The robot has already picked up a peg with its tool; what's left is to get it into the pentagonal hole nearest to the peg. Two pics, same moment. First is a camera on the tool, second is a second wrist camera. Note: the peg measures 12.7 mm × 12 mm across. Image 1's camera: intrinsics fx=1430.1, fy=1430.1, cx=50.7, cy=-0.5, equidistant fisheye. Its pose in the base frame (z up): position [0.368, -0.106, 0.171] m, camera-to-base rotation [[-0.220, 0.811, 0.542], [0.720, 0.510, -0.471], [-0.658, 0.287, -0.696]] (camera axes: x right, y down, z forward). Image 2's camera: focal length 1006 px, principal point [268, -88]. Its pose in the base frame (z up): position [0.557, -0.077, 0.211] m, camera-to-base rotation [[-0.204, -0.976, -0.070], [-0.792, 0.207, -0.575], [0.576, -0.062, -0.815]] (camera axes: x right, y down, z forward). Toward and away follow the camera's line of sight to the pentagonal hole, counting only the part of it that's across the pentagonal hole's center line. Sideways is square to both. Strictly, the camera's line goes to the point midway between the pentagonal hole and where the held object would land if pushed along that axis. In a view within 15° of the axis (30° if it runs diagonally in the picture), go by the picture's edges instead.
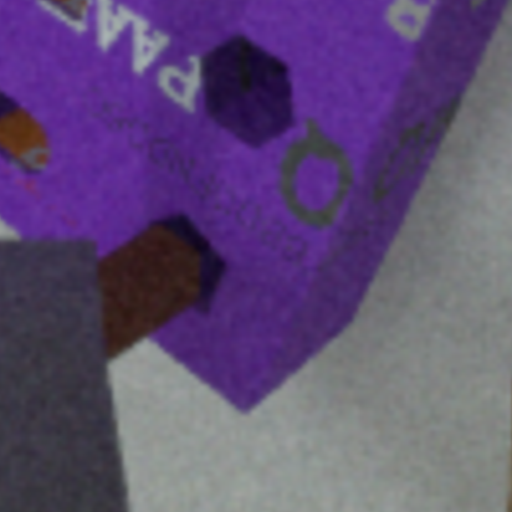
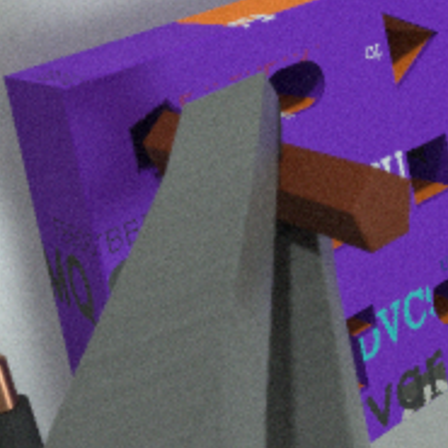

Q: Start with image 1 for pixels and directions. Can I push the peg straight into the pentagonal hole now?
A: Not yet. Turn the peg 19.2 degrees clockwise, as seen from its back end. Then guide it straight in.
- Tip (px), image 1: [169, 265]
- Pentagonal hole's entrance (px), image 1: [180, 262]
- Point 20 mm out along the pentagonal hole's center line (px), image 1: [90, 324]
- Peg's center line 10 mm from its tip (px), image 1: [126, 293]
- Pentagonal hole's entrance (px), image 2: [163, 141]
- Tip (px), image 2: [170, 141]
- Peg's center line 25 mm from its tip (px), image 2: [240, 163]
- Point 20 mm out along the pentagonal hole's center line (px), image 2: [216, 154]
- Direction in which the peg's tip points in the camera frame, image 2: [-0.58, 0.03, 0.81]
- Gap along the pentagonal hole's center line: 1.8 mm
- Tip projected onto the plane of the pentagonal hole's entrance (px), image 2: [166, 140]
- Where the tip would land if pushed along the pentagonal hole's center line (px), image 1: [177, 259]
